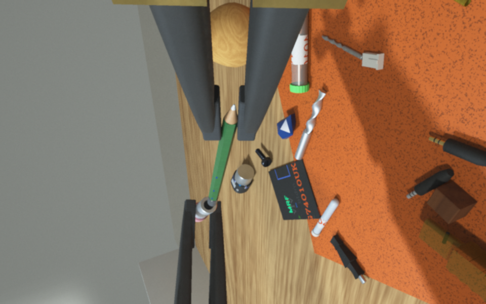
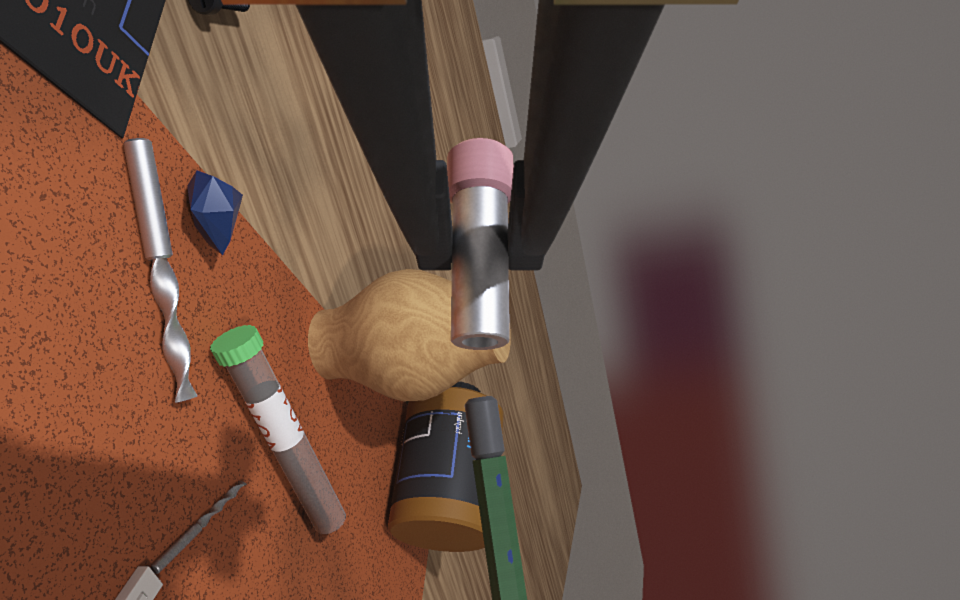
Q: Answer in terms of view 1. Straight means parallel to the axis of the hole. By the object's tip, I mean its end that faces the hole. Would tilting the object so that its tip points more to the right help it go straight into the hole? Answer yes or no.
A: no
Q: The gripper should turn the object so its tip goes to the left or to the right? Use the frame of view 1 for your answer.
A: So the tip goes to the left.
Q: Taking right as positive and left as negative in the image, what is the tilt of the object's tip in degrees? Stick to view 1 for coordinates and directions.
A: 8°
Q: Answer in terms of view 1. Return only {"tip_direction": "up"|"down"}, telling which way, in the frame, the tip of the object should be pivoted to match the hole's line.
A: {"tip_direction": "up"}
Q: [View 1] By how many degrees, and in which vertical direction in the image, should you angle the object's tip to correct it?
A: 9° up
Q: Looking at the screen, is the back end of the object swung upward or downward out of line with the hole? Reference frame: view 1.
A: upward
